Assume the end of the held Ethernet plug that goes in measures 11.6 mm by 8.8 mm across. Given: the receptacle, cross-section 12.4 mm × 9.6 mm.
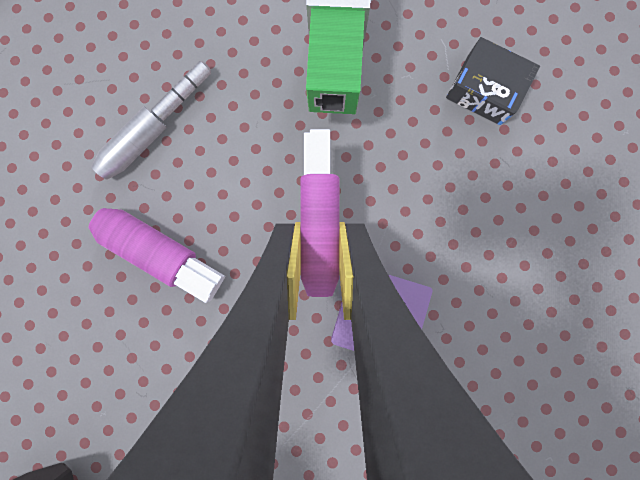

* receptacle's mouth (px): (332, 102)
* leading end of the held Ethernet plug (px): (320, 134)
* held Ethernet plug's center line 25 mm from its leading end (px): (320, 206)
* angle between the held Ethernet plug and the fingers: 64°
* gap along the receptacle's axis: 11.4 mm
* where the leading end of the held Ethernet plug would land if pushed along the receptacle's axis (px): (321, 102)
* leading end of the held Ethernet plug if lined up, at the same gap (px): (330, 134)
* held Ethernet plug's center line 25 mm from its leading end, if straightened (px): (315, 205)
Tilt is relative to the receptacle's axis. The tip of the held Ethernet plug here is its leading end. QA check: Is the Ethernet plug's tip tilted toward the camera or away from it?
The tip is tilted 3° toward the camera.
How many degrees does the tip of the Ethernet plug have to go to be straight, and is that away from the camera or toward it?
3°, away from the camera
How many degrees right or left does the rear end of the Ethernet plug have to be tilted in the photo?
4° left.
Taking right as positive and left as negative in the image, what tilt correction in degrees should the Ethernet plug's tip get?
4°
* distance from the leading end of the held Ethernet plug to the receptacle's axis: 3.7 mm
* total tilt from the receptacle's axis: 4°
